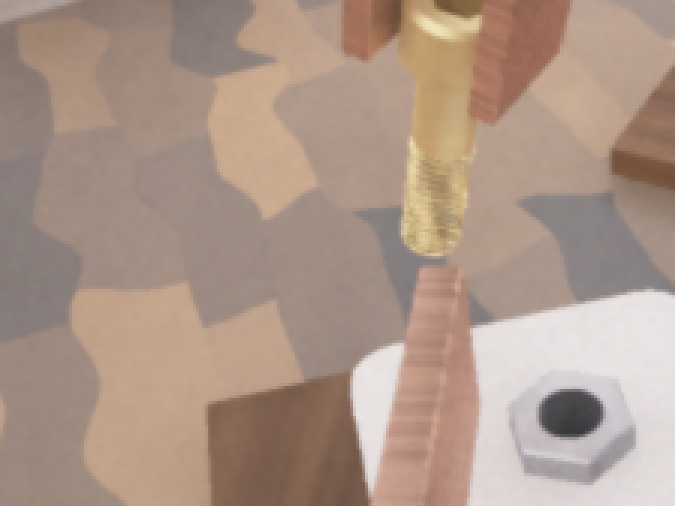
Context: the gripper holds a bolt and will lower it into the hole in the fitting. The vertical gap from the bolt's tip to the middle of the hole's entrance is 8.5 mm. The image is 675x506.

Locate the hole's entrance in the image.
(570, 412)
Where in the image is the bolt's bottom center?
(430, 235)
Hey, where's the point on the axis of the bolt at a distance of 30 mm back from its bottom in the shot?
(452, 62)
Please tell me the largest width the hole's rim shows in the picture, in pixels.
67 px
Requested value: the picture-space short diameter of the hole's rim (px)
50 px
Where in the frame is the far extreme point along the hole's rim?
(566, 388)
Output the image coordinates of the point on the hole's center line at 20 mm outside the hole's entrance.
(562, 295)
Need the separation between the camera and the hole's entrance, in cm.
13.5 cm
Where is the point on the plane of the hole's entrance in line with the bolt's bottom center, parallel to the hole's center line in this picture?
(438, 282)
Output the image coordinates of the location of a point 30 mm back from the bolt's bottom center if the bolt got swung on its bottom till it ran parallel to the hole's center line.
(395, 35)
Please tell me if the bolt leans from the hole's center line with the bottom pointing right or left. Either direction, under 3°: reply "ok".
left
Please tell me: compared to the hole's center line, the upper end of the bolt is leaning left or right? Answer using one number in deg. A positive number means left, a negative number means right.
-12
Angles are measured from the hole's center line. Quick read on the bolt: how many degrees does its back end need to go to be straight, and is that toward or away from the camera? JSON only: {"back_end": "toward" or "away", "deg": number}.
{"back_end": "away", "deg": 10}
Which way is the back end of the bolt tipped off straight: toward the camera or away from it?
The back end is tipped toward the camera.
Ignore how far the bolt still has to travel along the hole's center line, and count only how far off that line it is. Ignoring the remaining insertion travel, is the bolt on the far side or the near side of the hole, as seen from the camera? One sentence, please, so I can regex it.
It is on the far side.
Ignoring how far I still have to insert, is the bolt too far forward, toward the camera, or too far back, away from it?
It's too far back.
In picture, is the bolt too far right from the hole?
No
